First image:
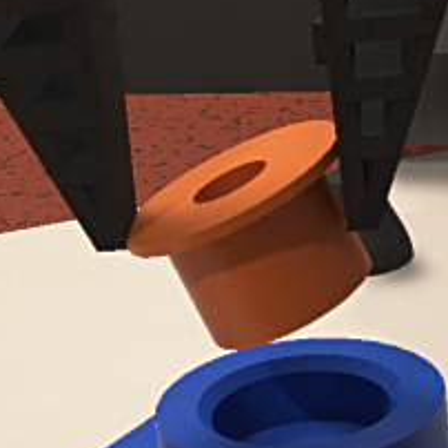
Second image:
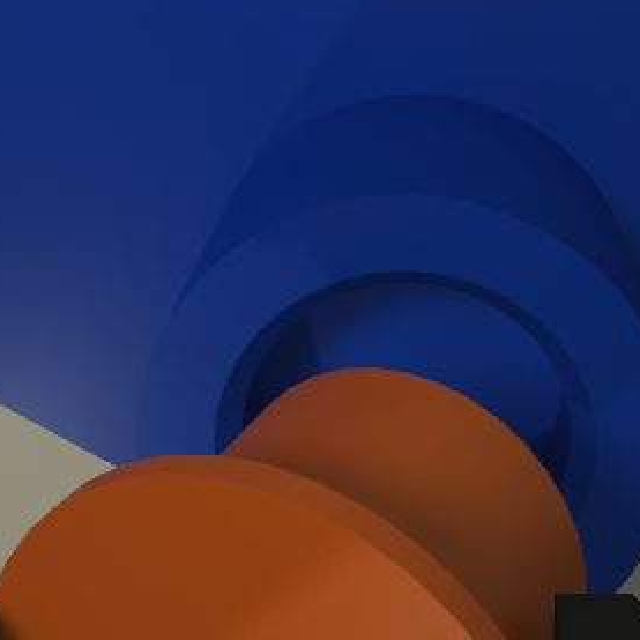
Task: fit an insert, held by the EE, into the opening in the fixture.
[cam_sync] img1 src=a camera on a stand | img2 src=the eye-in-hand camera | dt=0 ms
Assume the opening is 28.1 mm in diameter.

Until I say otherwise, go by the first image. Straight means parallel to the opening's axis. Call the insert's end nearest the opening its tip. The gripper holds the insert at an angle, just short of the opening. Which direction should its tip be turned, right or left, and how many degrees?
Left, 20 degrees

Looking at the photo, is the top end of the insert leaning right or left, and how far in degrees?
Left, 20°

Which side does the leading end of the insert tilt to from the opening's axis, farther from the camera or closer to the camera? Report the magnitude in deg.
2° closer

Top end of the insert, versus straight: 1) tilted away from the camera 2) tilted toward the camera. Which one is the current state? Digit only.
1

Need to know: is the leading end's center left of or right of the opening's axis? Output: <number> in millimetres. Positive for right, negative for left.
+1

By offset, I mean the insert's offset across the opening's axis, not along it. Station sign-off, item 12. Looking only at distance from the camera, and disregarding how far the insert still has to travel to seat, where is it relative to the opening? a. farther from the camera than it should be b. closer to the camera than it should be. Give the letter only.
a

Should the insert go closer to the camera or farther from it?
Closer
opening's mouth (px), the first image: [299, 397]
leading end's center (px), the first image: [291, 300]
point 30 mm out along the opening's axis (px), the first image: [278, 214]
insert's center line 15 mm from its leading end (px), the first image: [247, 216]
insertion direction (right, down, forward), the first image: [0.12, 0.96, 0.24]
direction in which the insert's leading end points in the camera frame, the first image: [0.46, 0.87, 0.18]
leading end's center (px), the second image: [400, 546]
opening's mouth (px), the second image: [405, 449]
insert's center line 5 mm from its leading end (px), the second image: [371, 591]
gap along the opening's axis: 15 mm
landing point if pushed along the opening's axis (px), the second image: [409, 426]
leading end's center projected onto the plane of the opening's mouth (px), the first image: [302, 391]

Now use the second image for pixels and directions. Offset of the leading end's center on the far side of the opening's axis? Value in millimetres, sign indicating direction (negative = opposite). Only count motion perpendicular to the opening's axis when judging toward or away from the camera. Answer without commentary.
-2

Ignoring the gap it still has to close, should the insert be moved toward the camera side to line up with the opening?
No
